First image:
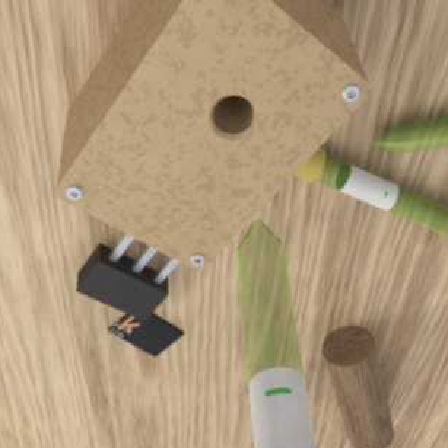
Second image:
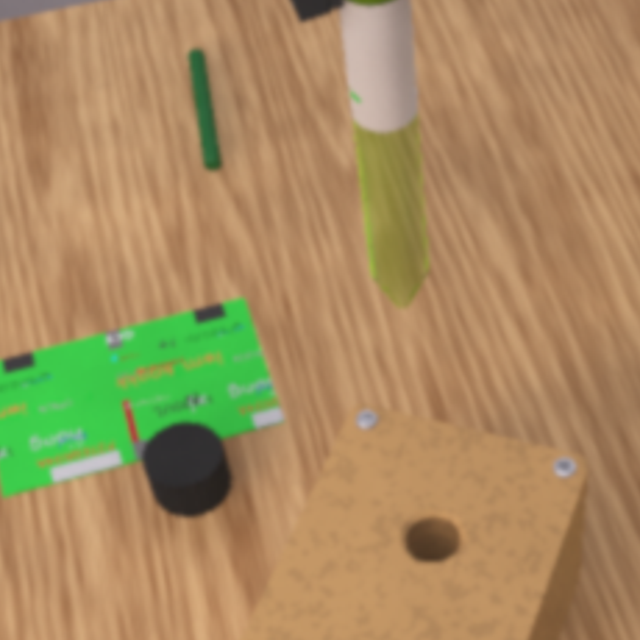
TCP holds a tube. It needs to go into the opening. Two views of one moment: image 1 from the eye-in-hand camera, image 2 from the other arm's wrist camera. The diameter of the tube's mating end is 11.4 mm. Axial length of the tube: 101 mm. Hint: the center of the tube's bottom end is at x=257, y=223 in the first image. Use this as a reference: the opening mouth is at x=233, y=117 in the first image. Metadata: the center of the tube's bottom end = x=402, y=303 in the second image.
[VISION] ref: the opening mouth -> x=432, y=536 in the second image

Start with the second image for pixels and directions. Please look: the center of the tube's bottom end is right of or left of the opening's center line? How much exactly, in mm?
Left, 2.1 mm
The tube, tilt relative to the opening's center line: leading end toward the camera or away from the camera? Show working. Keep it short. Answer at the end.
If it were straight, the tube would be seen about 44° from end-on
It's seen about 42° from end-on
Its back end leans 44 - 42 = 2° toward the camera, so its leading end points away from the camera
=> Away
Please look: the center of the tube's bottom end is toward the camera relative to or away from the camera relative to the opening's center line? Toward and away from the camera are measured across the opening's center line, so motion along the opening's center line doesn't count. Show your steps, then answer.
The second image: leading end at x=402, y=303, opening at x=432, y=536
The first image: leading end at x=257, y=223, opening at x=233, y=117
Let g be the gap along the axis, d the offset away from the second image's camera, and s the offset to the right in the second image
s ≈ -2.1 mm
In the second image it looks 47.6 mm out along the axis: 0.57 g + 0.82 d = 47.6
In the first image it looks 24.9 mm out along the axis: 0.5 g - 0.8 d + 0.33 s = 24.9
Solving: g = 68.2 mm, d = 10.6 mm
=> Away
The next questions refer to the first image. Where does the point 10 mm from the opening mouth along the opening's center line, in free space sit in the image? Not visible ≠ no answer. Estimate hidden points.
x=236, y=134
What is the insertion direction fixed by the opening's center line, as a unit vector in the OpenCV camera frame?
[-0.08, -0.78, 0.62]
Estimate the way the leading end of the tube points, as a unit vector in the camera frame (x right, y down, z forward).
[-0.07, -0.80, 0.59]
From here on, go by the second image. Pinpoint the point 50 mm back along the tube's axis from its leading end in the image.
x=384, y=107
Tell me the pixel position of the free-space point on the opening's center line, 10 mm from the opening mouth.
x=430, y=512
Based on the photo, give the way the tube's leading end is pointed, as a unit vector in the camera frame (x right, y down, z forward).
[0.05, 0.50, 0.86]
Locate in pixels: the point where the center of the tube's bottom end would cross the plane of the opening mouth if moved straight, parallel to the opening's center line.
x=420, y=501
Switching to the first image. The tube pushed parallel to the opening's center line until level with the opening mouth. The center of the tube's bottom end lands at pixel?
x=235, y=84
